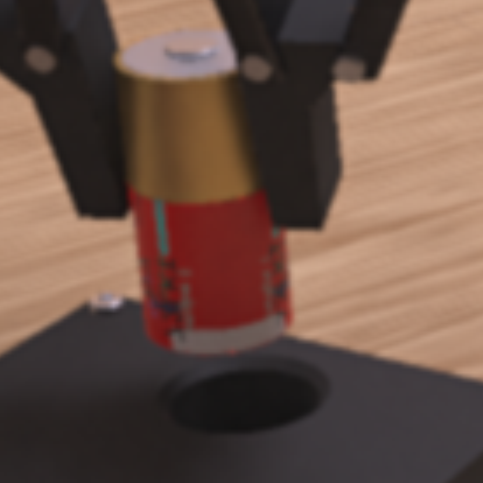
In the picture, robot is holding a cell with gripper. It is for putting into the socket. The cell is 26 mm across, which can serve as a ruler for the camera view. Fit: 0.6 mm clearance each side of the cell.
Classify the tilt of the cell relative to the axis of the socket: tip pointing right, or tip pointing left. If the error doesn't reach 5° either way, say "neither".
neither
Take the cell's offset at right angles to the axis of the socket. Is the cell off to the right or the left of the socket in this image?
The left
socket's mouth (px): (244, 393)
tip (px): (220, 323)
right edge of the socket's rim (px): (319, 385)
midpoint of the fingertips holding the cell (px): (210, 194)
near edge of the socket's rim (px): (247, 428)
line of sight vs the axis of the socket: 63°
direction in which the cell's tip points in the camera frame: [0.03, 0.88, 0.48]
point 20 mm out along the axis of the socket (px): (234, 291)
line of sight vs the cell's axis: 65°
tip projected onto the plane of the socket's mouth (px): (227, 394)
